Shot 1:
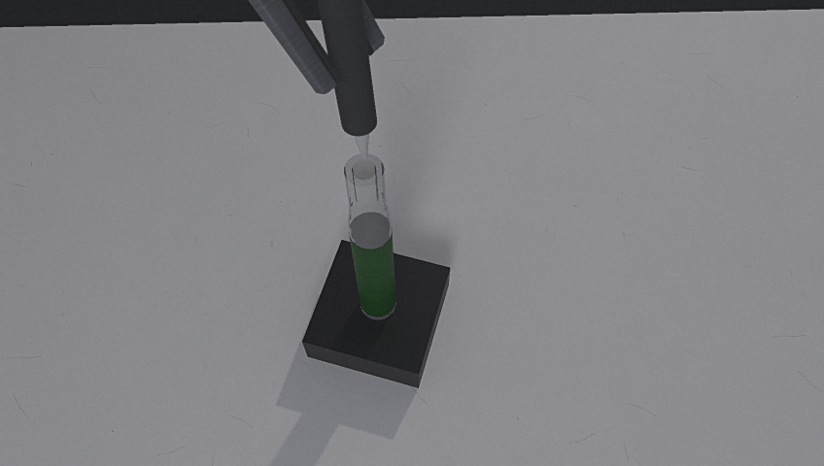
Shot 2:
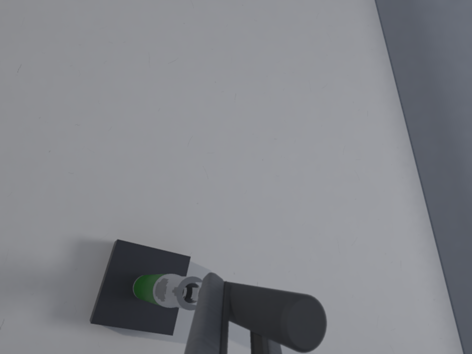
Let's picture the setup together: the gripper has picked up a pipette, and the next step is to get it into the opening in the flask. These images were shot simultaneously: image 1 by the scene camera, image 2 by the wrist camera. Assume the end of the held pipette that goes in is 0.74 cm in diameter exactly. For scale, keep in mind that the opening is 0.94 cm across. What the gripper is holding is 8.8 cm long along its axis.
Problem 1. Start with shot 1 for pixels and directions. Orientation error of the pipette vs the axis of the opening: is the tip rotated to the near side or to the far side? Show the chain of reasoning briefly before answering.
If it were straight, the pipette would be seen about 36° from end-on
It's seen about 39° from end-on
Its back end leans 39 - 36 = 3° to the far side, so its tip points to the near side
Answer: Near side
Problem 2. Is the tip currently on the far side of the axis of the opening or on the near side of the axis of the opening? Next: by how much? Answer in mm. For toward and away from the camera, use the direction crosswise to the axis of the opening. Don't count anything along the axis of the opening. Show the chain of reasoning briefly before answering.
Shot 1: tip at (365, 159), opening at (364, 169)
Shot 2: tip at (198, 291), opening at (192, 293)
Let g be the gap along the axis, d the offset away from shot 1's camera, and s the offset to the right in shot 1
s ≈ 0.9 mm
In shot 1 it looks 3.8 mm out along the axis: 0.57 g + 0.82 d = 3.8
In shot 2 it looks 2.9 mm out along the axis: 0.3 g - 0.9 d - 0.32 s = 2.9
Solving: g = 8.0 mm, d = -0.9 mm
Answer: 0.9 mm to the near side
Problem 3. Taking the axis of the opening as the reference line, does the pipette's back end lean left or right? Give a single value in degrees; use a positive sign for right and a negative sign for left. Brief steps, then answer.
Tip at (365, 159)
50 mm back along its center line: (349, 60)
If it were straight, that would be at (355, 66)
The difference has a component of 5.8 px left
At about 3.2 px/mm, that's 5.8 / 3.2 = 1.8 mm
Its back end leans asin(1.8 / 50) = 2° that way, so its tip points right
Answer: -2
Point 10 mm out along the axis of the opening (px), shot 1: (362, 154)
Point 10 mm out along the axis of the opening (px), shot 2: (198, 294)
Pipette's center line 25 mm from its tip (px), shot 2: (216, 296)
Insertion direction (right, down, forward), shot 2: [-0.43, 0.27, 0.86]
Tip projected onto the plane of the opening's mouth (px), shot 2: (193, 290)
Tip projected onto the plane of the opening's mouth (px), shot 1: (366, 171)
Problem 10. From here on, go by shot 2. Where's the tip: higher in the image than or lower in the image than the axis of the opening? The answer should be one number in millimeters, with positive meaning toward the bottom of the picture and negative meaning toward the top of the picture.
-1.1
